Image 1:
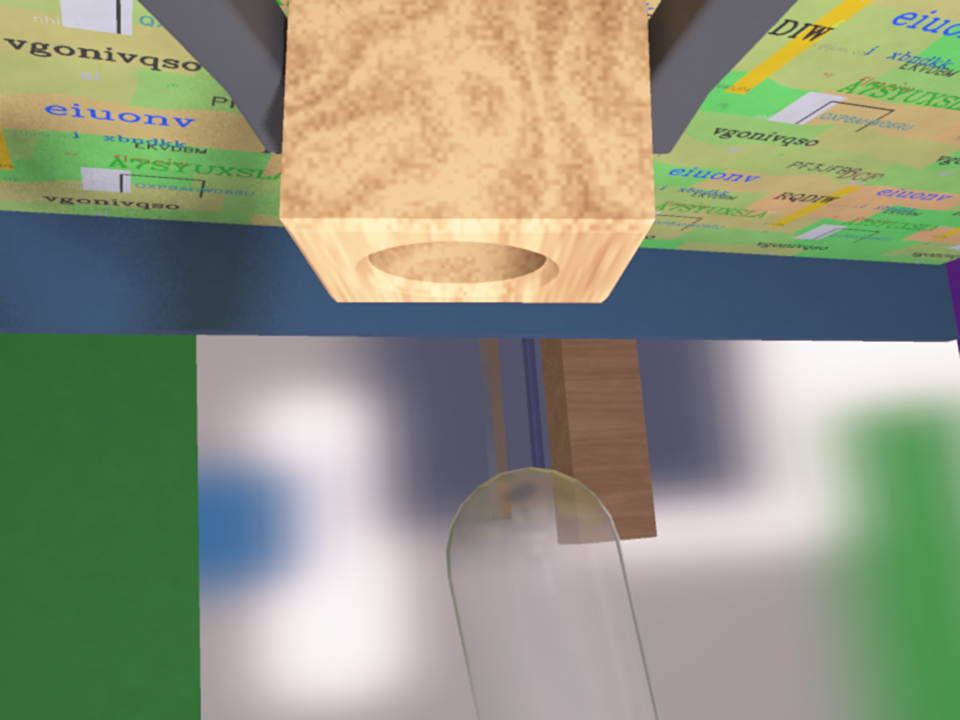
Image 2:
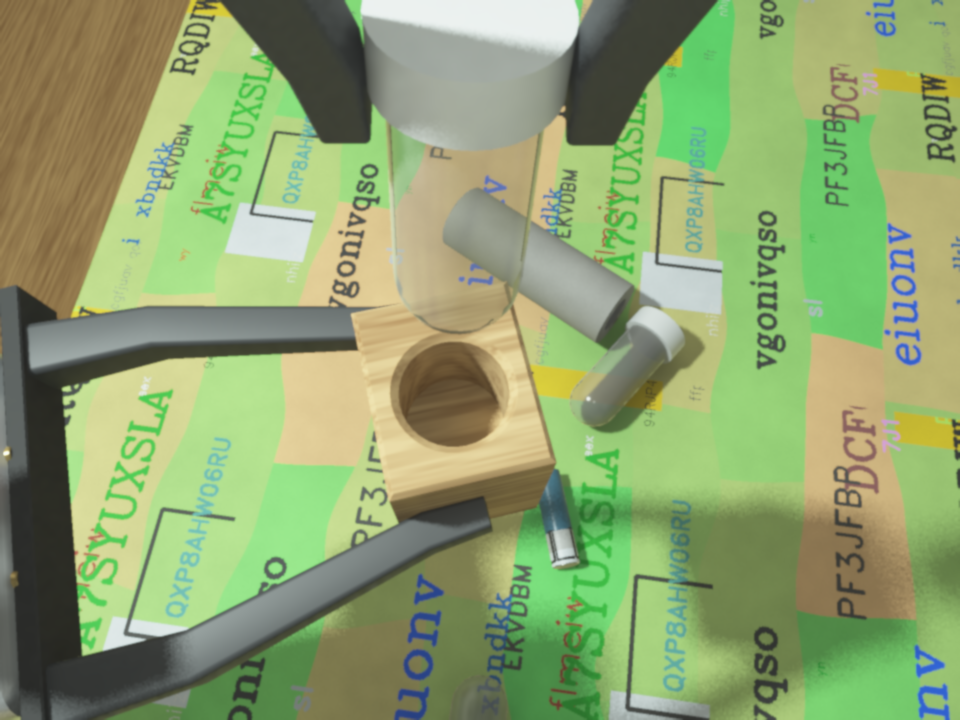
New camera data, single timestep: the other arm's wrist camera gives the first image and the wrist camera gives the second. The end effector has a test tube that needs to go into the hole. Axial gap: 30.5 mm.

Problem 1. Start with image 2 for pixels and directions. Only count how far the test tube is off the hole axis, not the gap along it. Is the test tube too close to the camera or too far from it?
Too far
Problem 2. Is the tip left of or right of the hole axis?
right
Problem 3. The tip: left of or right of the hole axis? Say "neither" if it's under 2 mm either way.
neither
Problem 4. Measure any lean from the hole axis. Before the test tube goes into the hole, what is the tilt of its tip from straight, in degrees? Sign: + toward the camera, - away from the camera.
+13°
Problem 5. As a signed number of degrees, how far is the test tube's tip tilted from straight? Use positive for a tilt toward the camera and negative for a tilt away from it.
+13°
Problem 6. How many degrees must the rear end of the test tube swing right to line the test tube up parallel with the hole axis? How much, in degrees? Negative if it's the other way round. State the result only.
-2
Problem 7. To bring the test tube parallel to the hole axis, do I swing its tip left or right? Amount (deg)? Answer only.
2° right
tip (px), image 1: (514, 470)
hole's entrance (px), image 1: (457, 272)
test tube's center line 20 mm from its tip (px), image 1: (542, 601)
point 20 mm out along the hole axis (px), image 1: (457, 400)
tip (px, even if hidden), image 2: (456, 307)
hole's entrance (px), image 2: (453, 390)
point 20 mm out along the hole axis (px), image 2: (453, 363)
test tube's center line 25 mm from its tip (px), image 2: (460, 231)
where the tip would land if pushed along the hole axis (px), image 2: (457, 355)
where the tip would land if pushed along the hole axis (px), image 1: (513, 277)
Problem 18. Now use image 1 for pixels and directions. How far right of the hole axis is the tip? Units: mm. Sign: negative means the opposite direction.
8.8
